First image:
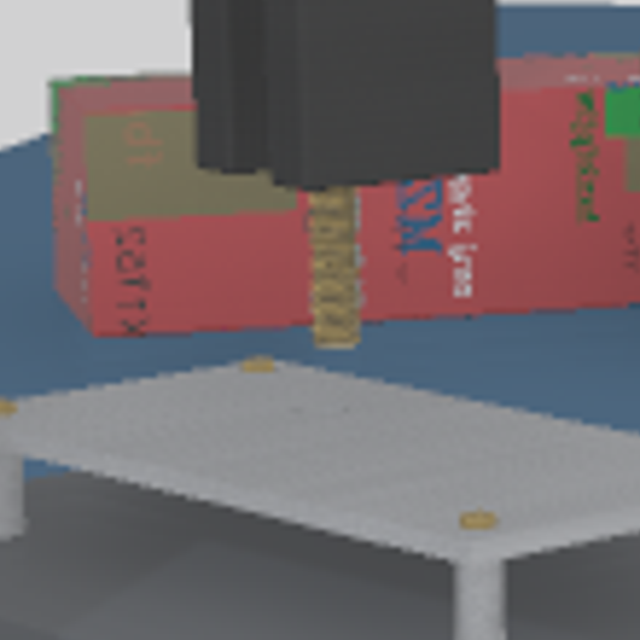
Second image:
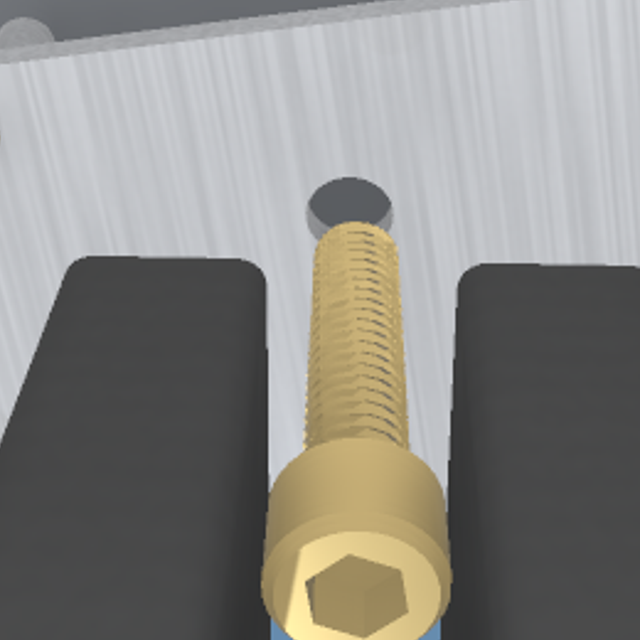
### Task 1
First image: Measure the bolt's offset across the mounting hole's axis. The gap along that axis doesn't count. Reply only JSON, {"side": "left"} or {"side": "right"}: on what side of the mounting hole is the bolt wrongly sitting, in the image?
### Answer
{"side": "right"}
